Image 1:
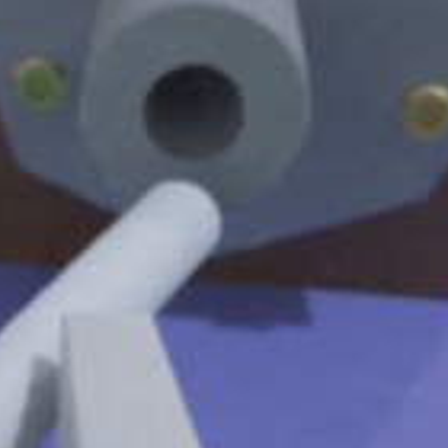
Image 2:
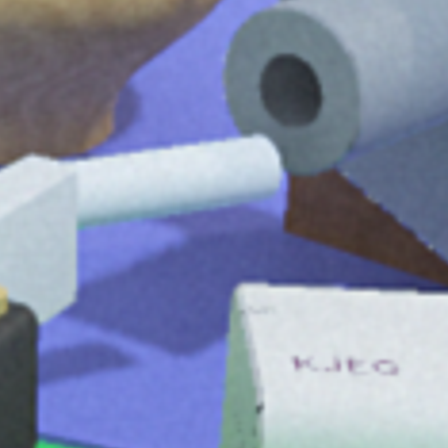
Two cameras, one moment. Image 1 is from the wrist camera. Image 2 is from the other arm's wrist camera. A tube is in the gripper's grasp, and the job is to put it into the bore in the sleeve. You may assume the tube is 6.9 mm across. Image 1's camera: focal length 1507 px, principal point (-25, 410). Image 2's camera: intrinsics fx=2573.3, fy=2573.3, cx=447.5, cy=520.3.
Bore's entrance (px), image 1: (193, 113)
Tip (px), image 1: (179, 221)
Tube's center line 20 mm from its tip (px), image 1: (86, 317)
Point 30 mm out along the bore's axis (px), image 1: (189, 269)
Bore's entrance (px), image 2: (290, 91)
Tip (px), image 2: (261, 168)
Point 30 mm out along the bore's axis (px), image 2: (122, 152)
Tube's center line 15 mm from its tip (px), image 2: (148, 185)
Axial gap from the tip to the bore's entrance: 4.0 mm
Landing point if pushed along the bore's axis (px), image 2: (282, 159)
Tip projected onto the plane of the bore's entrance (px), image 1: (180, 203)
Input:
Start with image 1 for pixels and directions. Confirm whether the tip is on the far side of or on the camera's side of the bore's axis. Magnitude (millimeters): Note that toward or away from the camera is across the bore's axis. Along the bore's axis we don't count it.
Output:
7.9 mm to the far side
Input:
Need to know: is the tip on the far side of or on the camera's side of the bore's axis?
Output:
Far side
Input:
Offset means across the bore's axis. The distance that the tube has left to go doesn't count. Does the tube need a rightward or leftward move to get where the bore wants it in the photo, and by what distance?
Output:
Rightward, 0.9 mm
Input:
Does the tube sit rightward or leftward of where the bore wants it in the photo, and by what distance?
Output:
Leftward, 0.9 mm
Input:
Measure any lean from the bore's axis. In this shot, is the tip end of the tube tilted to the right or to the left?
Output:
It's tilted to the right.
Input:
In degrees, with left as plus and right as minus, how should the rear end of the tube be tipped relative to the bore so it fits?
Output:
-18°
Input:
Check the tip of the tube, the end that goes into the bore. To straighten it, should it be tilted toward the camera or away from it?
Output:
Toward the camera
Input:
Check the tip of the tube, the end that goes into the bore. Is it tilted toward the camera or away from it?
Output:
Away from it
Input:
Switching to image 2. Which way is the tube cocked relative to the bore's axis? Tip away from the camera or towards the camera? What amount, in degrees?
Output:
16 degrees towards
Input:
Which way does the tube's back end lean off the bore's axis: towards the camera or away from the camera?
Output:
Away
